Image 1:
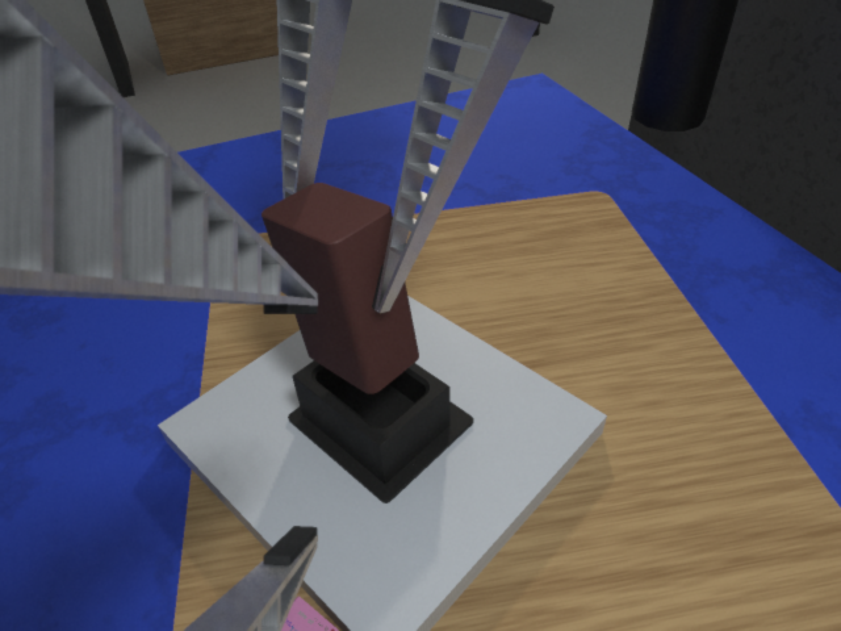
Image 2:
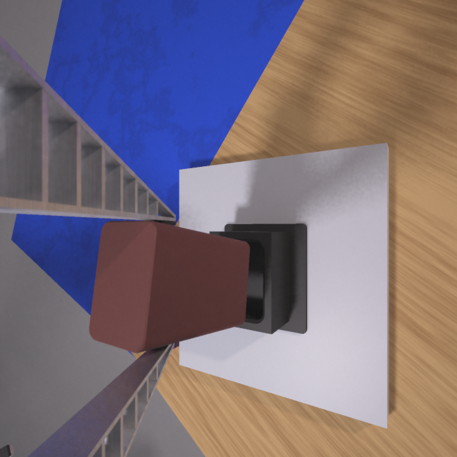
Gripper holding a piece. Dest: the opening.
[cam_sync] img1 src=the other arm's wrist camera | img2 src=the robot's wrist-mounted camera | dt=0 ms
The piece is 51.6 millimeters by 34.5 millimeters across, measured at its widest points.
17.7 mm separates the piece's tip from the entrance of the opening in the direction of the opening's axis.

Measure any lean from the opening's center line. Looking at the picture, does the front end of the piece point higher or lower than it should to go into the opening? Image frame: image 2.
lower

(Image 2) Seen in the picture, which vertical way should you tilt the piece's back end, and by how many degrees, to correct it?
Down, 8°

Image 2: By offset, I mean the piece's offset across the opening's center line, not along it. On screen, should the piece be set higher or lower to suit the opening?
lower

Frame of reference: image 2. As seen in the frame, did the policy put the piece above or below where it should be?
Above

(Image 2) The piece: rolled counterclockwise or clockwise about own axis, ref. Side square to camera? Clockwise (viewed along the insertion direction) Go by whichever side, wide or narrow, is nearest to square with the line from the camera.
Clockwise
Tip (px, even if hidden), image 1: (362, 355)
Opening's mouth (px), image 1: (369, 380)
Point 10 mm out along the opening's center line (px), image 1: (367, 367)
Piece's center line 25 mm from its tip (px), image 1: (352, 316)
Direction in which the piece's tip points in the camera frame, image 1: [0.14, 0.78, 0.60]
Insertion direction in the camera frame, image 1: [0.04, 0.73, 0.68]
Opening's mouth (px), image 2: (238, 279)
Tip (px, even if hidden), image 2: (224, 280)
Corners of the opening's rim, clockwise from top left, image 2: (217, 241), (261, 242), (261, 322), (217, 314)
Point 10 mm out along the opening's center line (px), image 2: (231, 282)
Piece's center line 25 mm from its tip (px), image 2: (201, 281)
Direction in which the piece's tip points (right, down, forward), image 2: [0.52, 0.14, 0.84]
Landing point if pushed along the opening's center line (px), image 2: (237, 276)
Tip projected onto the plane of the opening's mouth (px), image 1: (366, 379)

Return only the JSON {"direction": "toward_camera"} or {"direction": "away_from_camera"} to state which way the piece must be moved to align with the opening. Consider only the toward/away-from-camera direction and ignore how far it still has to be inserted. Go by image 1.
{"direction": "toward_camera"}

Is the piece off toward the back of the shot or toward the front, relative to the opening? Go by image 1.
Toward the back

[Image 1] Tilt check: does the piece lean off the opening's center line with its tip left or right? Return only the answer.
Right
